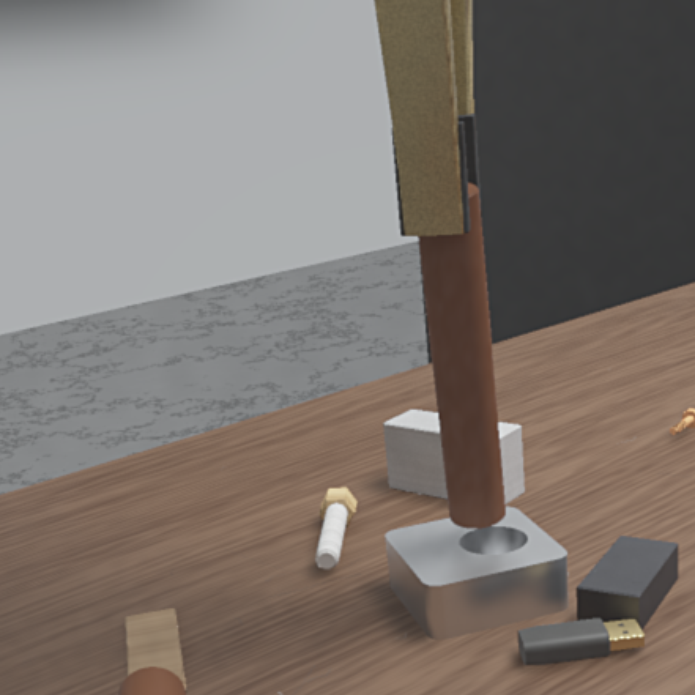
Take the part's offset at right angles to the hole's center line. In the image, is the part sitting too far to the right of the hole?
No
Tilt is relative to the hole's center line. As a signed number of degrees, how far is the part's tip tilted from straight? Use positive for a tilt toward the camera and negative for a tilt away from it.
-9°
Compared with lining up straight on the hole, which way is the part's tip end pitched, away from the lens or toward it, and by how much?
Away from the lens, 9°
